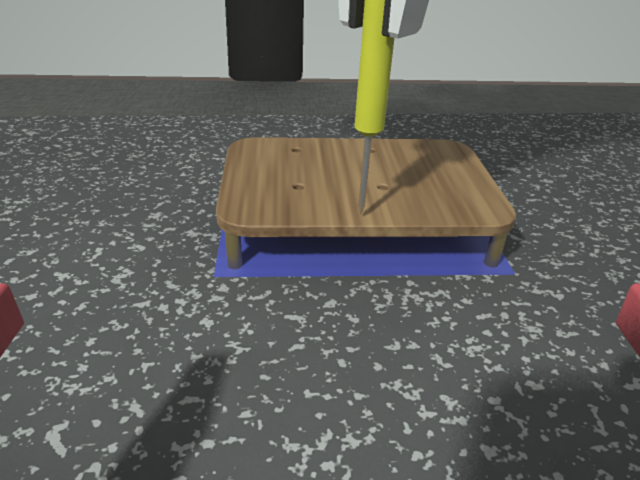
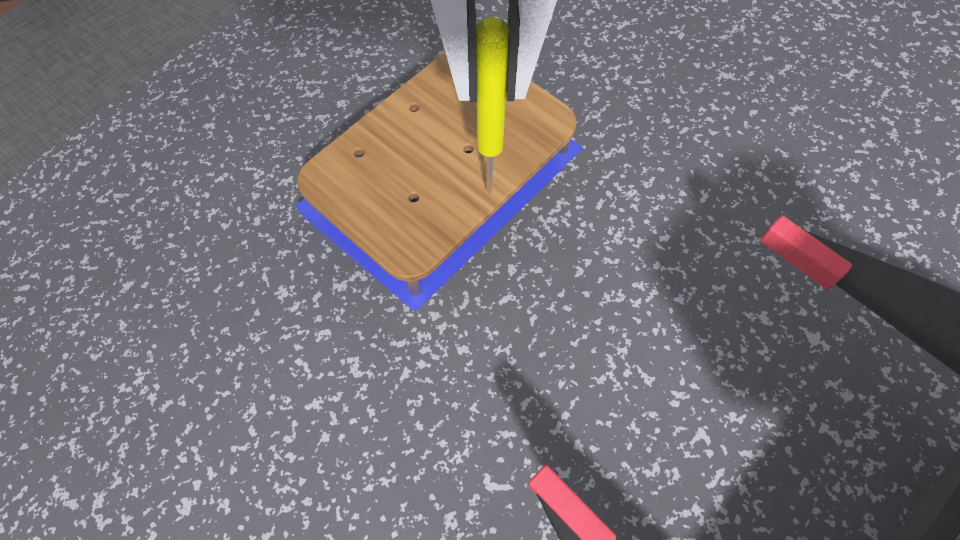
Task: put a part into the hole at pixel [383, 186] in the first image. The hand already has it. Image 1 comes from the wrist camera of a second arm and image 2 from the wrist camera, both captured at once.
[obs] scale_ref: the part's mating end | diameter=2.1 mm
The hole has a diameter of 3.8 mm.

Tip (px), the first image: (360, 214)
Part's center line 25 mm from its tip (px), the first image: (367, 141)
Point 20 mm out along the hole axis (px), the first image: (389, 133)
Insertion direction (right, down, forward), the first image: [-0.04, 0.82, 0.57]
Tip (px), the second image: (489, 194)
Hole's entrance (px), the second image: (468, 148)
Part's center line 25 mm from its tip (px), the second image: (490, 154)
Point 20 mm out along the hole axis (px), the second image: (467, 114)
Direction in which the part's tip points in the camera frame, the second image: [0.00, 0.42, 0.91]
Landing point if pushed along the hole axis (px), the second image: (489, 196)
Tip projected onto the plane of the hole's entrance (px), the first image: (360, 217)
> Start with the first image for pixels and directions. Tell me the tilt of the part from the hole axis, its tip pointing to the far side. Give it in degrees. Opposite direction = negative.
0
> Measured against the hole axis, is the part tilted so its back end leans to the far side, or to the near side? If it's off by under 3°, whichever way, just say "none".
none
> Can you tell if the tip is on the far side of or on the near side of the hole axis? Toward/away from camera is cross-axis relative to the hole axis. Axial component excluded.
Near side
